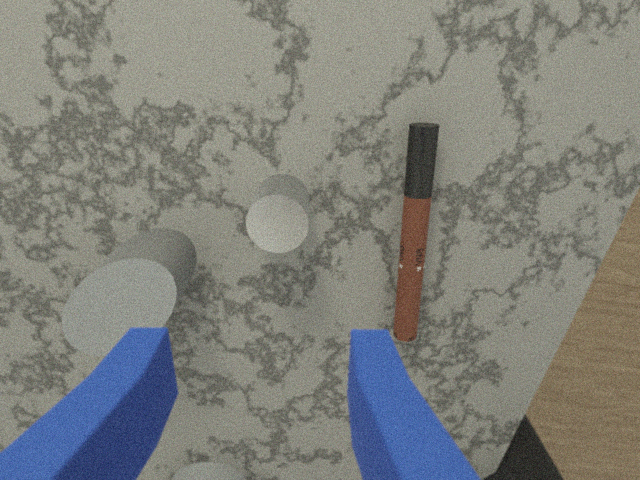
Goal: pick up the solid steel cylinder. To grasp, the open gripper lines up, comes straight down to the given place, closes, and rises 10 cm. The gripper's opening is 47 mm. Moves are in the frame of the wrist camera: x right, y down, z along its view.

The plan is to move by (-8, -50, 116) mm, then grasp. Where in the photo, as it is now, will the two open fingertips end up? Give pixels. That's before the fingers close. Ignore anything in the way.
(233, 208) and (318, 209)

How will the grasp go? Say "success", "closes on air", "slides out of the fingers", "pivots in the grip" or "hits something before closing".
success

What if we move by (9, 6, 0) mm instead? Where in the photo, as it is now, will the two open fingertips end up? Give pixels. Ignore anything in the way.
(205, 383) and (380, 384)

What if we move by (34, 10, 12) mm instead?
(302, 384) and (459, 385)

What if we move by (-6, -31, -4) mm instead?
(142, 248) and (325, 250)

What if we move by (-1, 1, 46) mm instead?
(215, 329) and (339, 330)
